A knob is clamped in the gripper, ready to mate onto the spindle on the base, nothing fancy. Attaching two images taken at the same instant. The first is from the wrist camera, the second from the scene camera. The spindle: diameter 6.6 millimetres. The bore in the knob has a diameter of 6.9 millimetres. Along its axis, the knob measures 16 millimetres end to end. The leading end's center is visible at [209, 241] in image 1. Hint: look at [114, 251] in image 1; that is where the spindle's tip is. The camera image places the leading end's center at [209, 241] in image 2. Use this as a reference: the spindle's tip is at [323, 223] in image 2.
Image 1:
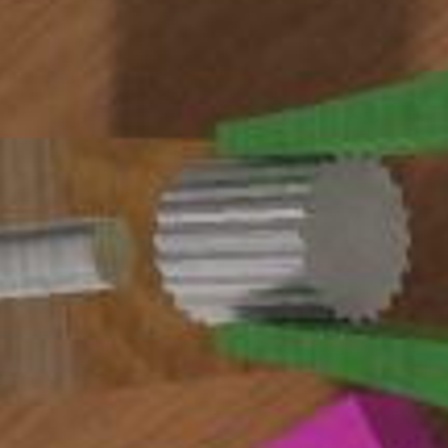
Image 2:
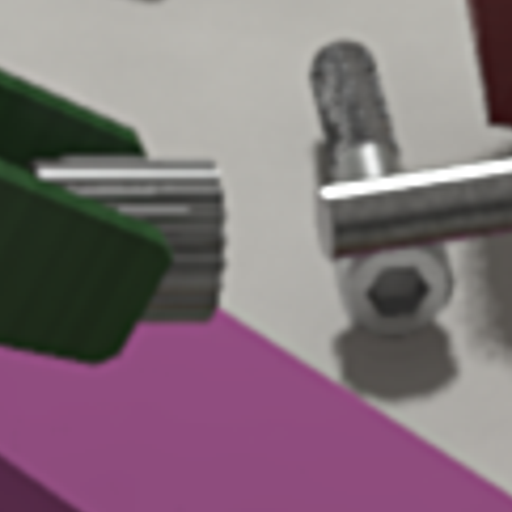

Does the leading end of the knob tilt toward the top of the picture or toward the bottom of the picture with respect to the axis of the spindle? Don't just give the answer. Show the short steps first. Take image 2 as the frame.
Leading end at [209, 241]
10 mm back along its center line: [95, 241]
If it were straight, that would be at [96, 258]
The difference has a component of 16.1 px toward the top of the picture
At about 11.58 px/mm, that's 16.1 / 11.58 = 1.4 mm
Its rear end leans asin(1.4 / 10) = 8° that way, so its leading end points toward the bottom of the picture
Answer: Down
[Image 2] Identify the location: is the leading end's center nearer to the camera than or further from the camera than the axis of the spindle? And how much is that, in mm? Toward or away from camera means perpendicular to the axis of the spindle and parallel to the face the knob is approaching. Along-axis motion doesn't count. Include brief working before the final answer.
Image 2: leading end at [209, 241], spindle at [323, 223]
Image 1: leading end at [209, 241], spindle at [114, 251]
Let g be the gap along the axis, d the offset away from image 2's camera, and s the offset downward in image 2
s ≈ 0.0 mm
In image 2 it looks 10.0 mm out along the axis: 0.98 g + 0.21 d = 10.0
In image 1 it looks 0.0 mm across the axis (down is positive): 0.86 d - 0.5 s = 0.0
Solving: g = 10.2 mm, d = 0.0 mm
Answer: 0.0 mm
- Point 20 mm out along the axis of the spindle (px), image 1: [307, 231]
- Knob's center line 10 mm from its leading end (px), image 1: [301, 238]
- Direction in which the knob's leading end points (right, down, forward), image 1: [-0.60, 0.03, 0.80]
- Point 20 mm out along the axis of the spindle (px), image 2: [99, 257]
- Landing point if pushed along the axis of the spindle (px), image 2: [323, 223]
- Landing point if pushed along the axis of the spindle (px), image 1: [114, 251]
